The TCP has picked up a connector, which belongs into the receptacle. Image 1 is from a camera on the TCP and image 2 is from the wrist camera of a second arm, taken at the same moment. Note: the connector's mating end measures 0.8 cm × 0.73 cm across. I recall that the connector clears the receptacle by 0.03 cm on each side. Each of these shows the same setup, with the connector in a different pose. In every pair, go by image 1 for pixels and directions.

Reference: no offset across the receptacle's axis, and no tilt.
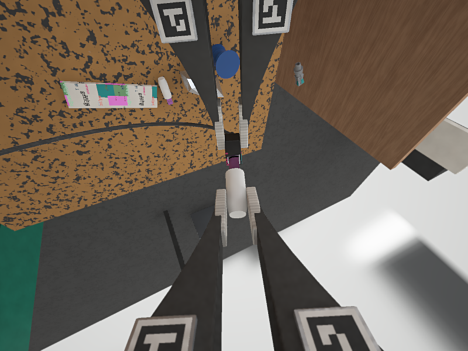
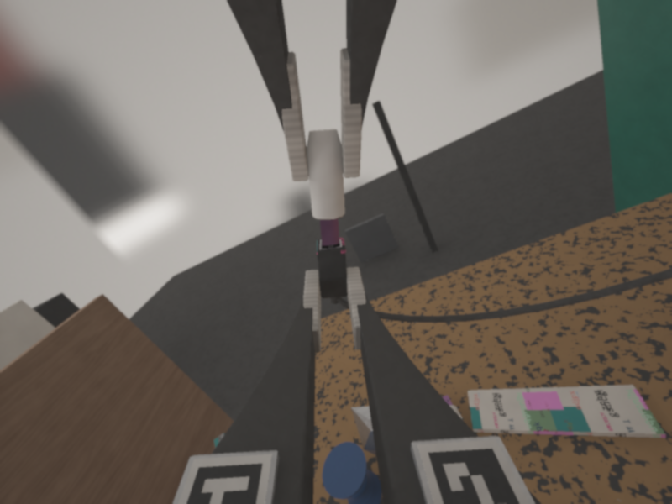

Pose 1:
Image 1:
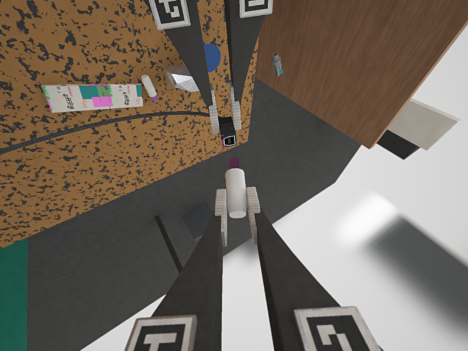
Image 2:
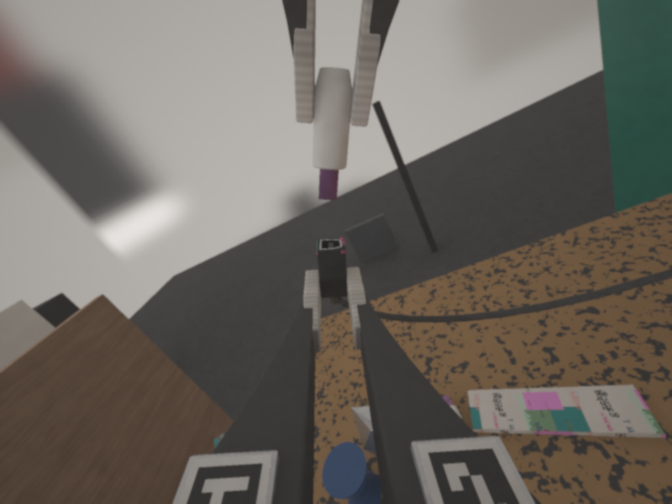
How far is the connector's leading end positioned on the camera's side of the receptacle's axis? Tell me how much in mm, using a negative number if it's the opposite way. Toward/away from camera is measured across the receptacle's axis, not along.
-1.8
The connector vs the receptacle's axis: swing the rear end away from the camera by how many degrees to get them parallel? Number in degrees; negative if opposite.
1
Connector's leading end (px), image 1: (233, 160)
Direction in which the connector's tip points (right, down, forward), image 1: [-0.04, -0.78, 0.62]
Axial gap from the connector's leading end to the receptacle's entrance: 19.9 mm

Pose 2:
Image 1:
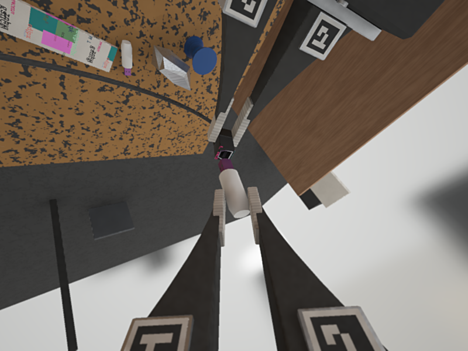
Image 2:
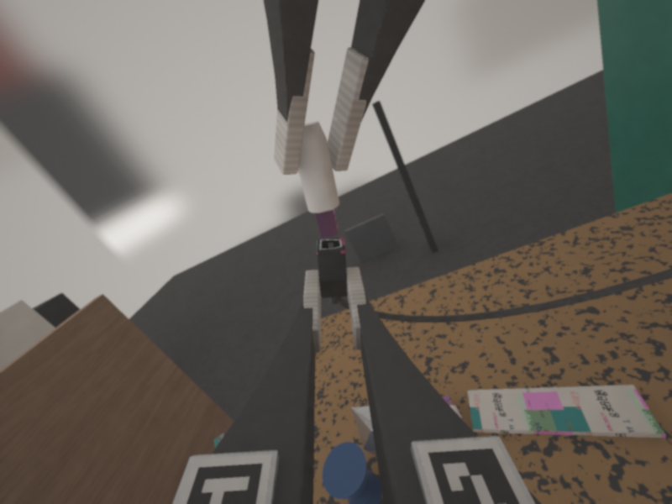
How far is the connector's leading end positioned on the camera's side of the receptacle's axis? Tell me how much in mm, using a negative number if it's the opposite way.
-3.2
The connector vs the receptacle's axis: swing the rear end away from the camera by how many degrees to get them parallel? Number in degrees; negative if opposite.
-1
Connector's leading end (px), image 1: (223, 161)
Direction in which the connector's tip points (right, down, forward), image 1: [-0.27, -0.76, 0.59]
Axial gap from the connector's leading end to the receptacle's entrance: 3.8 mm

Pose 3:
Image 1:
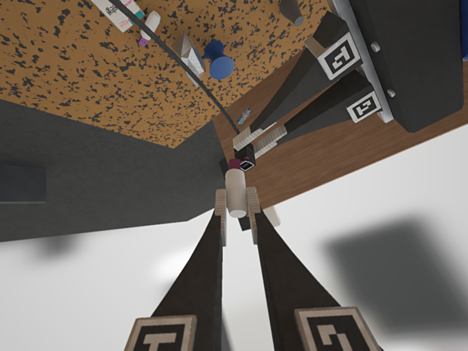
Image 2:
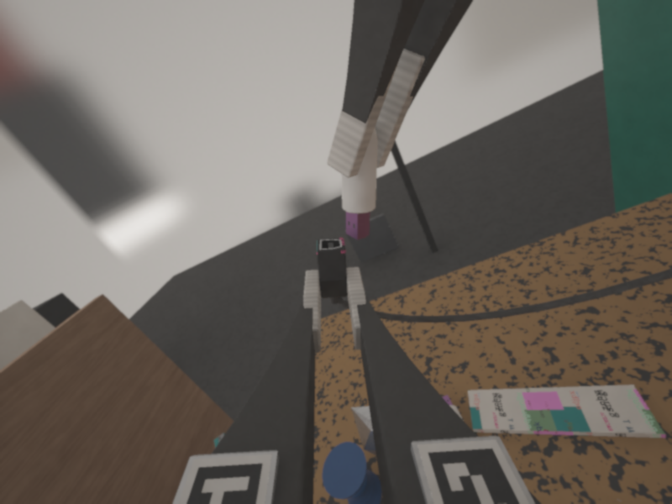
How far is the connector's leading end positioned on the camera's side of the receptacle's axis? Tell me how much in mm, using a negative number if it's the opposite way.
8.3
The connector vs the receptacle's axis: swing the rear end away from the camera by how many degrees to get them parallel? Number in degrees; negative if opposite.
2
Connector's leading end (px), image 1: (233, 162)
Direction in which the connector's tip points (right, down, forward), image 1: [-0.04, -0.75, 0.66]
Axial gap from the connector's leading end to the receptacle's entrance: 2.5 mm
